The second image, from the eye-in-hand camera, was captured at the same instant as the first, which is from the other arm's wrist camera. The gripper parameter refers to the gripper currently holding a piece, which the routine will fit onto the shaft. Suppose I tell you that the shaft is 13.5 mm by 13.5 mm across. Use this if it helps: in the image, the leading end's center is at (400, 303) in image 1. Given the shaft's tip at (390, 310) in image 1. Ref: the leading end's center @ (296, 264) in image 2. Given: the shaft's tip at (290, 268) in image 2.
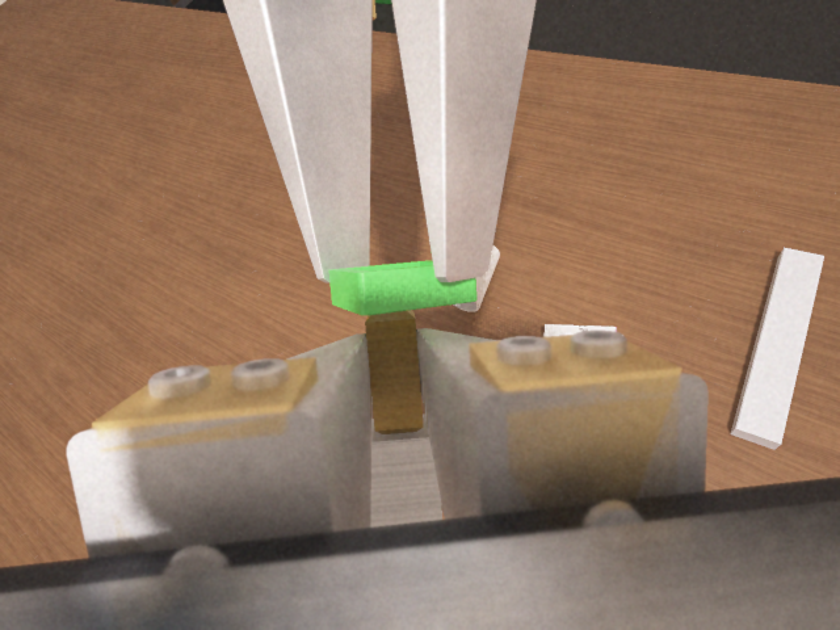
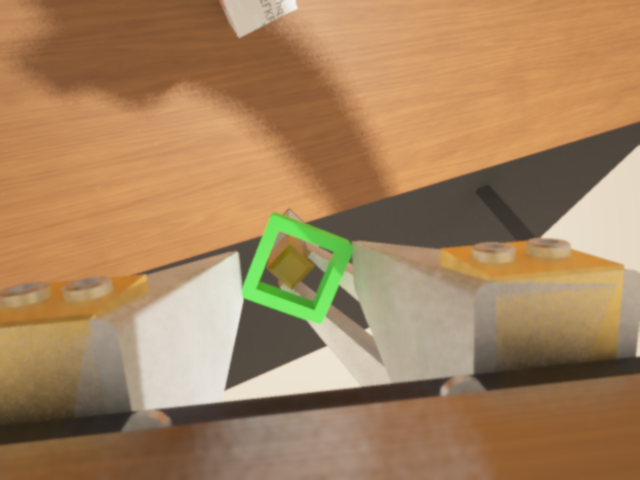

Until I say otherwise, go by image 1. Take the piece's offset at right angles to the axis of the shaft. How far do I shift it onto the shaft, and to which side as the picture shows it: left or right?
3 mm to the left
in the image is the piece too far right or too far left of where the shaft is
too far right
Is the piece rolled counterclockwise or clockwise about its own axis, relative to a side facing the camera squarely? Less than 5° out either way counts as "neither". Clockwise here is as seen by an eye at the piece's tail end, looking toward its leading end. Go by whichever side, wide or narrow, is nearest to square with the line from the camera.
counterclockwise
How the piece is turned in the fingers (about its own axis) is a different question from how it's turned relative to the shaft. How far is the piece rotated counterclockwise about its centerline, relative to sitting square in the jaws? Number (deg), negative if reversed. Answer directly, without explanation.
-26
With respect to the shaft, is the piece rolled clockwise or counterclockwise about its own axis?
counterclockwise
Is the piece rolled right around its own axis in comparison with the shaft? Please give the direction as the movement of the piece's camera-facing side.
yes
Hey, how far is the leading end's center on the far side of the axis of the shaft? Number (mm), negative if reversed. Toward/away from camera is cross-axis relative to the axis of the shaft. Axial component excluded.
0
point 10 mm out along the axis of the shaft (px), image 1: (387, 274)
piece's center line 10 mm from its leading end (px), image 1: (398, 267)
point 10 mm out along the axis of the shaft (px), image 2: (290, 275)
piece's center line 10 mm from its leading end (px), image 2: (297, 271)
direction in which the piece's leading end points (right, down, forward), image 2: [-0.08, -0.19, 0.98]
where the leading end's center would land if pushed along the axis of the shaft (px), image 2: (296, 263)
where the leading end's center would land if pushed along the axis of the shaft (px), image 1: (401, 309)
